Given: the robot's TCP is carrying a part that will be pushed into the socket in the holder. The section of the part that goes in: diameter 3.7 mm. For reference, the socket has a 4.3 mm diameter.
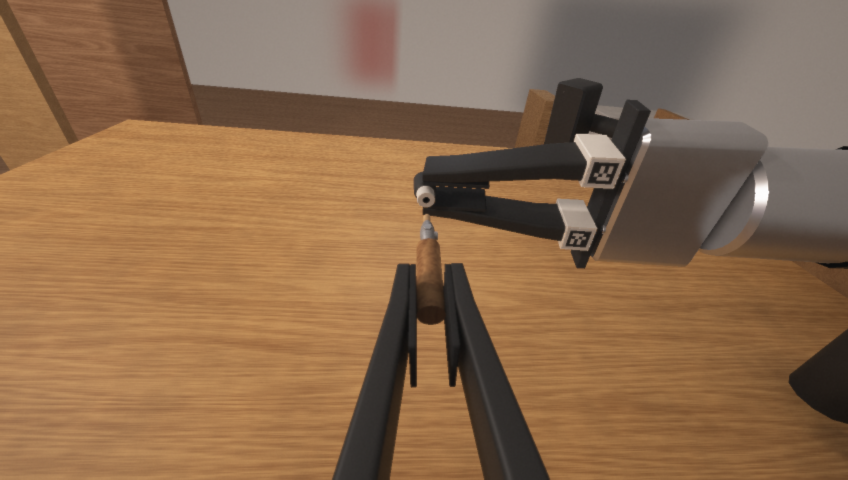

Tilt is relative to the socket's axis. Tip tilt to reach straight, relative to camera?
1.8° toward the camera.
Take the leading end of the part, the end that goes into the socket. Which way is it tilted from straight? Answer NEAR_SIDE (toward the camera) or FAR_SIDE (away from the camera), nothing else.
FAR_SIDE
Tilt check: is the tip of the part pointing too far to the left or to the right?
right
